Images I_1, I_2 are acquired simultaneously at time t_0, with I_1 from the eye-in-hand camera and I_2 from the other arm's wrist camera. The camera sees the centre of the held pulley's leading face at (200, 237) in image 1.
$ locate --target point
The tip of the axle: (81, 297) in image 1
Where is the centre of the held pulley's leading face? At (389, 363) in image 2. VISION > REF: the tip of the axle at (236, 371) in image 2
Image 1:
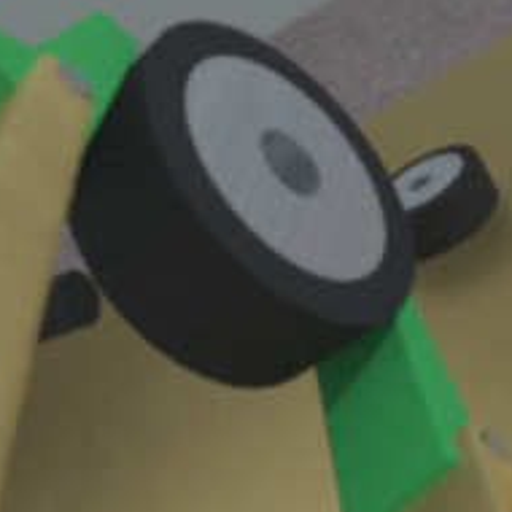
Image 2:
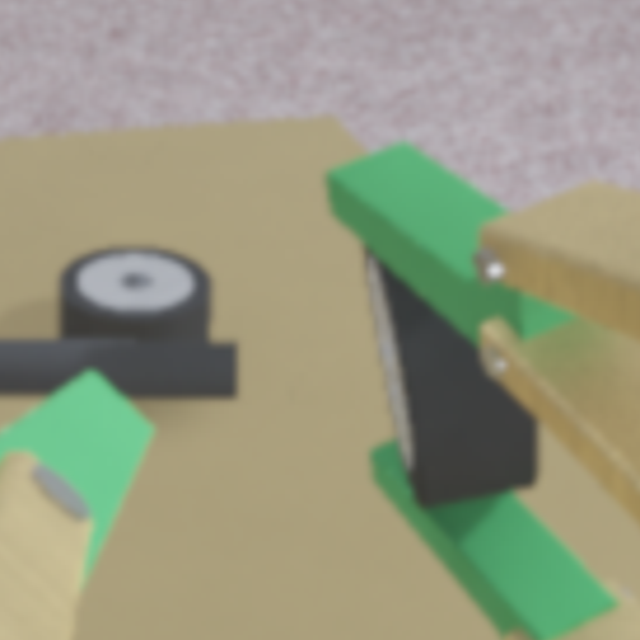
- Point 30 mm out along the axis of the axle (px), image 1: (228, 238)
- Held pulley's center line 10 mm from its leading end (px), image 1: (244, 201)
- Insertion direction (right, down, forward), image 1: [-0.78, 0.44, 0.45]
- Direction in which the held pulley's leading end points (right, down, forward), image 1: [-0.62, 0.63, 0.46]
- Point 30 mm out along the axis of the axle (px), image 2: (412, 373)
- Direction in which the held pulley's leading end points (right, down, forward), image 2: [-0.98, 0.19, 0.06]
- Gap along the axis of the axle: 26 mm
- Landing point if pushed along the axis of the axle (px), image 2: (236, 360)
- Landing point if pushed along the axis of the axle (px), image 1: (75, 287)
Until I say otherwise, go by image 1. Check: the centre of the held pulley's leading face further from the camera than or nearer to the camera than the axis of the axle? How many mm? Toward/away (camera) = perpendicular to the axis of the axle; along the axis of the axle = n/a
0 mm
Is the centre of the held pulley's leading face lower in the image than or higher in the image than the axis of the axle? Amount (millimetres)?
2 mm higher
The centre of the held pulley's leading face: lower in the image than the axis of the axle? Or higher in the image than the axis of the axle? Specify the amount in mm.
2 mm higher
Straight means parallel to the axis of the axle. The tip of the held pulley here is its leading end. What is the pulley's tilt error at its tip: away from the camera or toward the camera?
The tip is off by 5° away from the camera.
